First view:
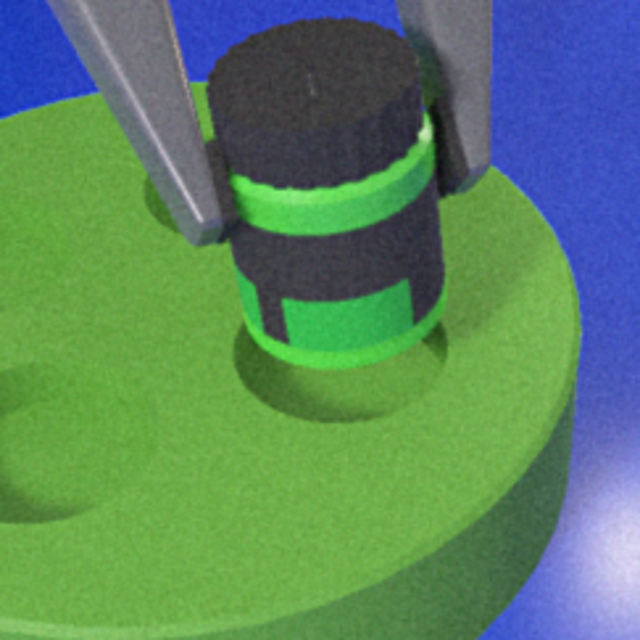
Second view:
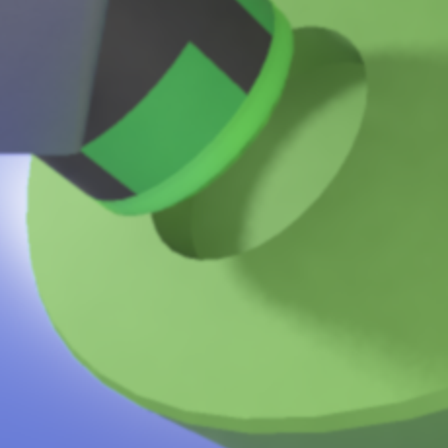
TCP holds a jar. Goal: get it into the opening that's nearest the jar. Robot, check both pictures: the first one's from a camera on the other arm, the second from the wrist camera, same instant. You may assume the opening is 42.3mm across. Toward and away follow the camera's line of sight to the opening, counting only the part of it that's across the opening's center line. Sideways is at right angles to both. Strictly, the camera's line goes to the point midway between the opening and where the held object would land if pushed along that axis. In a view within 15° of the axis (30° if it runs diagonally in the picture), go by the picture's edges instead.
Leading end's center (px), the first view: (346, 307)
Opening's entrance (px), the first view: (340, 346)
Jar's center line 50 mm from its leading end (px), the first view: (313, 85)
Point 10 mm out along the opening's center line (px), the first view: (338, 307)
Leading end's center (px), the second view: (192, 115)
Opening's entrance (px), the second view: (246, 141)
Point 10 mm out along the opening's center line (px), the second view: (203, 109)
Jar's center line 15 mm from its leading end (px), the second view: (125, 56)
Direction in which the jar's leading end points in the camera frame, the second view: [0.75, 0.52, 0.42]
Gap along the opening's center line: 11 mm
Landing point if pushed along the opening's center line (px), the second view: (239, 150)
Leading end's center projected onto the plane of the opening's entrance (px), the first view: (347, 350)

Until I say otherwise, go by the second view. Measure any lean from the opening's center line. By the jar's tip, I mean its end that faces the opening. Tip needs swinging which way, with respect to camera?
Away from the camera.

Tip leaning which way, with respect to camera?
Toward the camera.

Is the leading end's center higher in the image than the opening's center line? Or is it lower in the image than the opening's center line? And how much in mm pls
Lower, 2 mm

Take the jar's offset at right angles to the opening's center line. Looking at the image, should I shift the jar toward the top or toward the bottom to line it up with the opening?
Shift it toward the top of the image.

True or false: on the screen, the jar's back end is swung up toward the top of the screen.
True

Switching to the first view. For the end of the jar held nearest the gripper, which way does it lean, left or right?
left

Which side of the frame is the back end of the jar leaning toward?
Left
